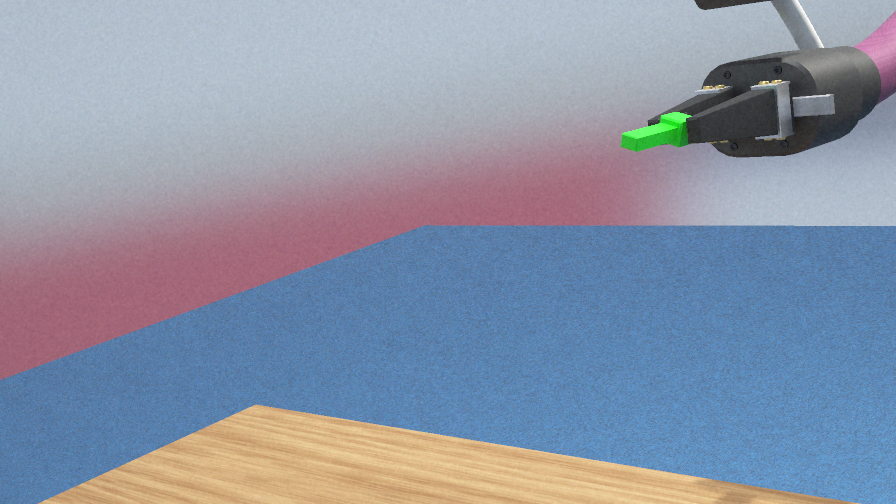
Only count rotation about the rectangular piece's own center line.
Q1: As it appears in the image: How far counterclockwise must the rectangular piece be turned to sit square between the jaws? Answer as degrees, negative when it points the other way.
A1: 18
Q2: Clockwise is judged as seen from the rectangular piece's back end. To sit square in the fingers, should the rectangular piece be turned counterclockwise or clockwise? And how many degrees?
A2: clockwise, 18 degrees
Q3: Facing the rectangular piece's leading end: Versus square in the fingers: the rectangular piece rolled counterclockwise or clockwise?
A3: clockwise
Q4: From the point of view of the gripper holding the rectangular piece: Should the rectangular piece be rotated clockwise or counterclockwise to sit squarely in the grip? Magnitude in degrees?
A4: clockwise, 18 degrees
